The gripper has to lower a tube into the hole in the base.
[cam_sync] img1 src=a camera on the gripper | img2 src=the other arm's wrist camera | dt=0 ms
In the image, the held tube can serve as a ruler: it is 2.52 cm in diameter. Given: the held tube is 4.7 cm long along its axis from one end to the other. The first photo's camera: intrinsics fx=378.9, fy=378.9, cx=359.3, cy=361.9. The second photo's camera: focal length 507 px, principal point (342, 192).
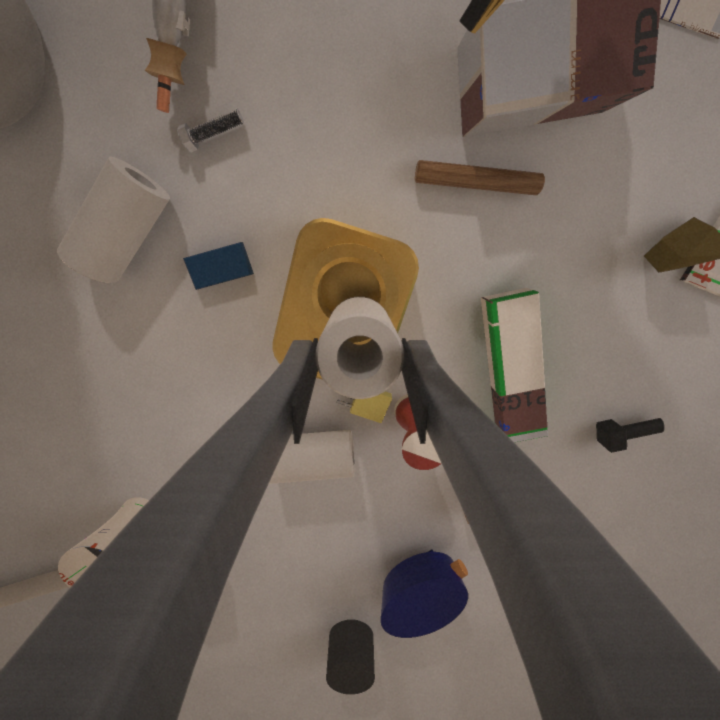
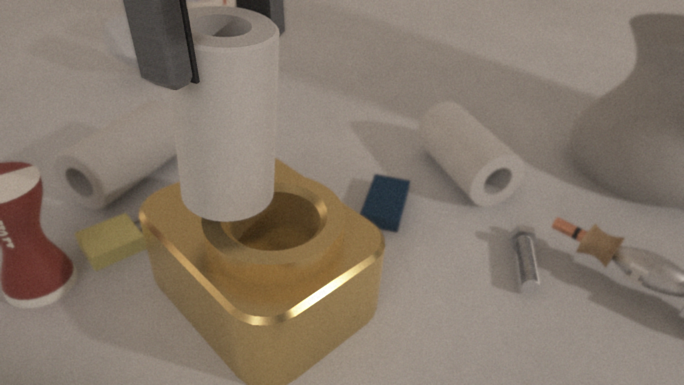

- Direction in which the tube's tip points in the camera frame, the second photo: [-0.11, 0.77, 0.63]

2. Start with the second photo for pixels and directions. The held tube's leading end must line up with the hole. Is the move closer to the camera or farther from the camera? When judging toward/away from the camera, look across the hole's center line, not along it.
Closer

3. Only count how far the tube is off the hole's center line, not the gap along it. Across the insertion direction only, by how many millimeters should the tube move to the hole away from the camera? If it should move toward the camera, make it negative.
-5 mm
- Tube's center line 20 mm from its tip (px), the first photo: (359, 338)
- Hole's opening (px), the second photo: (274, 213)
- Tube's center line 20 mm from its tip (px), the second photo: (226, 130)
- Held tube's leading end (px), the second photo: (228, 190)

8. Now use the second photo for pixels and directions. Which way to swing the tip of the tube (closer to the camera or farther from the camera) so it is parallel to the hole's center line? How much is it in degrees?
3° closer

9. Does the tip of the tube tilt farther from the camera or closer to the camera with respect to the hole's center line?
Farther
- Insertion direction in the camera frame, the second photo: [-0.05, 0.80, 0.60]
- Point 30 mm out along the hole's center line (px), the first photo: (346, 310)
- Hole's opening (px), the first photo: (348, 295)
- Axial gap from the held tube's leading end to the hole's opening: 6 mm
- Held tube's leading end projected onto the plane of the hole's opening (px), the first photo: (359, 325)
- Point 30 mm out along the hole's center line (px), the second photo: (270, 120)
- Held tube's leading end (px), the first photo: (359, 328)
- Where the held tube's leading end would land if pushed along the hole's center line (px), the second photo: (229, 206)

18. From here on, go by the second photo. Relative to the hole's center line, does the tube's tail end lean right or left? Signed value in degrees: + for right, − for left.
3

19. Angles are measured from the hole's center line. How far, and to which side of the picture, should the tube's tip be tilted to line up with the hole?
3° to the right

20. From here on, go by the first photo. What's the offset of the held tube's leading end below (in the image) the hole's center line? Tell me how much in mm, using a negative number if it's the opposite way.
12

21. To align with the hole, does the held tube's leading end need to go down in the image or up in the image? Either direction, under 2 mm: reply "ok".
Up
